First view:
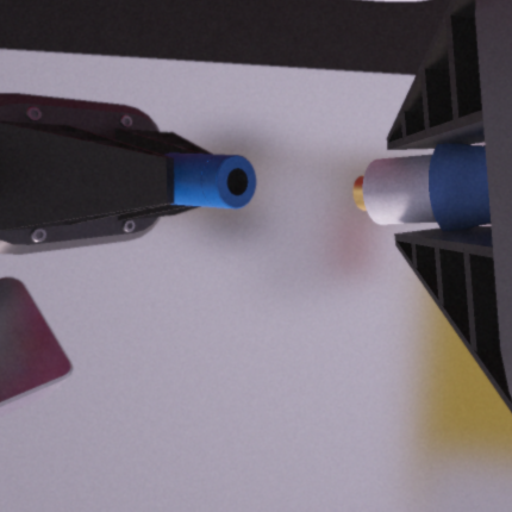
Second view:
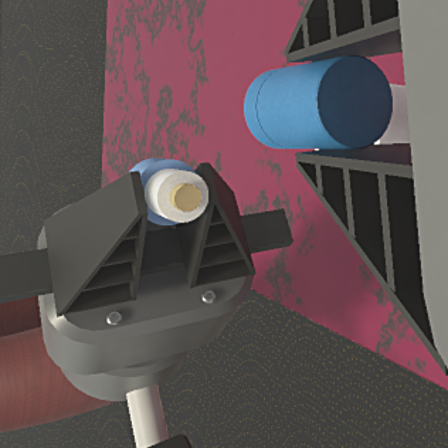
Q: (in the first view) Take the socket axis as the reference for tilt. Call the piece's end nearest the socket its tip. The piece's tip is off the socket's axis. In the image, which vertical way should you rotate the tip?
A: Up

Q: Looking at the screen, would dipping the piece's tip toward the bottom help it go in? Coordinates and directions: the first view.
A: No

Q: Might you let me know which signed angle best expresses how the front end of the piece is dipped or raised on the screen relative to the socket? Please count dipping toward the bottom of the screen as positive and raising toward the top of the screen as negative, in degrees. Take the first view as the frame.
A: +6°

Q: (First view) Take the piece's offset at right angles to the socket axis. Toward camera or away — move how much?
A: 23.9 mm away from the camera.

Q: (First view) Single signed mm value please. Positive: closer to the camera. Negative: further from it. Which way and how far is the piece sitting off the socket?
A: 23.9

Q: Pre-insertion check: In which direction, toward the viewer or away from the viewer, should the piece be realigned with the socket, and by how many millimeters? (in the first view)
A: Away from the viewer, 23.9 mm

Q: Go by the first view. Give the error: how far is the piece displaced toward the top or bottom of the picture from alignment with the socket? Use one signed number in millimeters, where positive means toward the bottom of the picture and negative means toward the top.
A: +1.2 mm

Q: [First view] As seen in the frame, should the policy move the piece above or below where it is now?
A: Above
